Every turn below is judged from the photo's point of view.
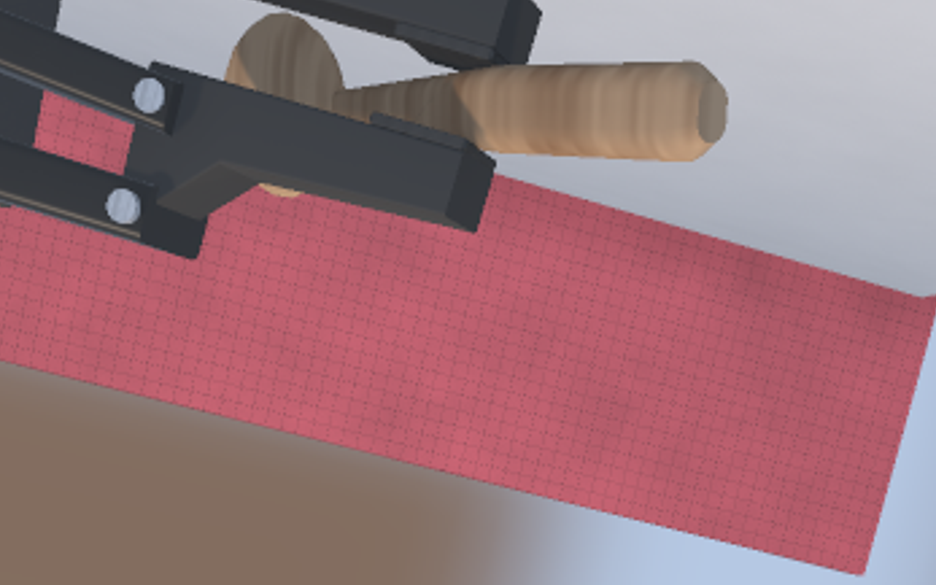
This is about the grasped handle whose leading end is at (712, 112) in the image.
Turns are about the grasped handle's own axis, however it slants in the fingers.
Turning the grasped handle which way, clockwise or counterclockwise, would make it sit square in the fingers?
clockwise
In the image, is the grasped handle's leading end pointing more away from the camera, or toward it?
toward
